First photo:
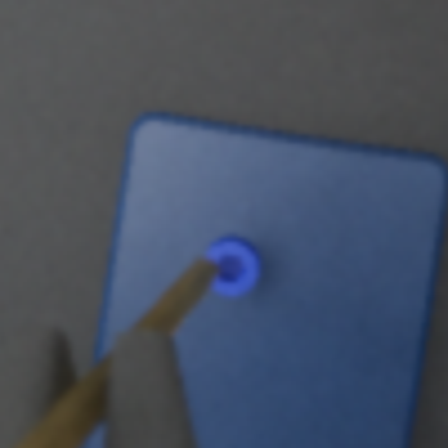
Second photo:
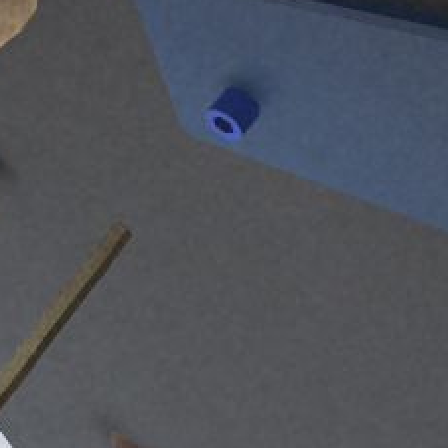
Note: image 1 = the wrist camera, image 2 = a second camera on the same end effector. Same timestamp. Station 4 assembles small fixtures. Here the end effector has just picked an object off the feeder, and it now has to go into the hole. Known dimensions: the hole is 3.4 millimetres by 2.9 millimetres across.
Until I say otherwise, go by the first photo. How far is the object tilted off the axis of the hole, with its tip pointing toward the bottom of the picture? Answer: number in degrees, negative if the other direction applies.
1
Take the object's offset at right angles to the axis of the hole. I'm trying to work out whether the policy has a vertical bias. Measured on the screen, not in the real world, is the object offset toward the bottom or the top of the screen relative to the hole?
Top
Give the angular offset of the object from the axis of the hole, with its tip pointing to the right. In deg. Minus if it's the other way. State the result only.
4
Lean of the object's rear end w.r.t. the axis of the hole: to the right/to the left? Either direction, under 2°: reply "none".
left
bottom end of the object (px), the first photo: (205, 270)
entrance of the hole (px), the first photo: (230, 268)
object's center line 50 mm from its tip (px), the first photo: (103, 387)
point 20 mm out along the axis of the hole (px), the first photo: (218, 304)
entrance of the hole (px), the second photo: (223, 125)
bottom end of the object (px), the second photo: (123, 228)
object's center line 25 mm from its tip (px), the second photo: (6, 382)
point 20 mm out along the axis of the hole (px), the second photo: (137, 229)
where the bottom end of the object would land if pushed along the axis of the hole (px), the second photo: (208, 127)
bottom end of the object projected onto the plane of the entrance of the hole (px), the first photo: (218, 239)
